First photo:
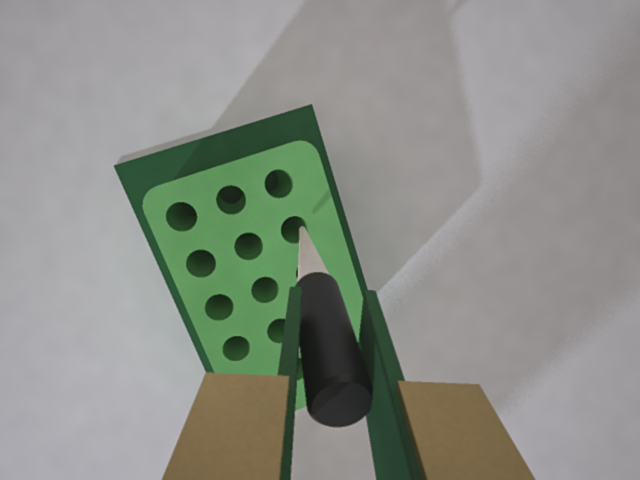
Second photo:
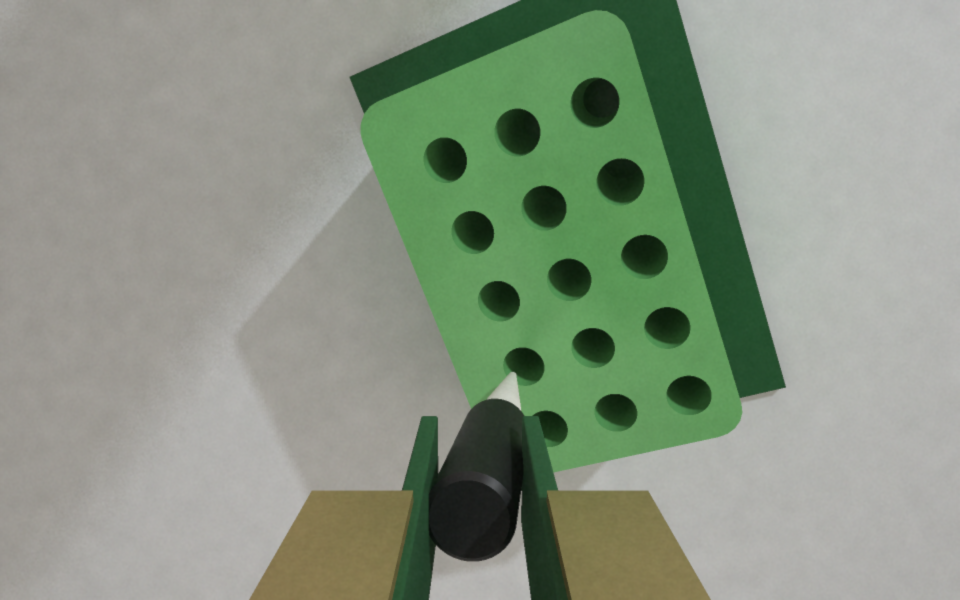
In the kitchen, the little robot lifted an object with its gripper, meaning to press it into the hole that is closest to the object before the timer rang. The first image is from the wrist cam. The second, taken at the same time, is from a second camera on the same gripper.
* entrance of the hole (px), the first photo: [294, 229]
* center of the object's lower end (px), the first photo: [302, 228]
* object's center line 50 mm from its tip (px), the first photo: [315, 286]
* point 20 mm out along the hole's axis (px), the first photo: [303, 237]
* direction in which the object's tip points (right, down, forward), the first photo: [-0.11, -0.39, 0.91]
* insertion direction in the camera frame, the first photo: [-0.22, -0.18, 0.96]
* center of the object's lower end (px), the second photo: [512, 375]
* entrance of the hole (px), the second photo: [523, 366]
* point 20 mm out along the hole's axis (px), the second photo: [512, 396]
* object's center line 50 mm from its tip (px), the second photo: [497, 426]
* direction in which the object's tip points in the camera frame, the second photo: [0.11, -0.10, 0.99]
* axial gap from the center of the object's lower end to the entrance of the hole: 4.3 mm
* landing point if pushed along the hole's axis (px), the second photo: [514, 369]
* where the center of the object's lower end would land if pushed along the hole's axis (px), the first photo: [300, 227]
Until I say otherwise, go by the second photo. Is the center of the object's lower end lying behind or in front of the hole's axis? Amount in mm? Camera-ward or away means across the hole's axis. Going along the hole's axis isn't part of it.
behind, 2.0 mm
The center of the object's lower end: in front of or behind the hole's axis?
behind
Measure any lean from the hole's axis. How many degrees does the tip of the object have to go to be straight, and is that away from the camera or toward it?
13°, toward the camera
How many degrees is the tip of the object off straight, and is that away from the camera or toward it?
13°, away from the camera
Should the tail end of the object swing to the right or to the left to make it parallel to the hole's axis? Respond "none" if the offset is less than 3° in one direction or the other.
none
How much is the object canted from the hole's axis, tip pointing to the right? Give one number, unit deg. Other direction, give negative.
-1
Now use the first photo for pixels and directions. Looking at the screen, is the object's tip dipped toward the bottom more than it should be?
No
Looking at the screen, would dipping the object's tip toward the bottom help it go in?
Yes
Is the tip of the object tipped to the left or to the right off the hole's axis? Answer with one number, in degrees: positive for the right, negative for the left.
6
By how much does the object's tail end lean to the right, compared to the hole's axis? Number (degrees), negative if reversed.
-6
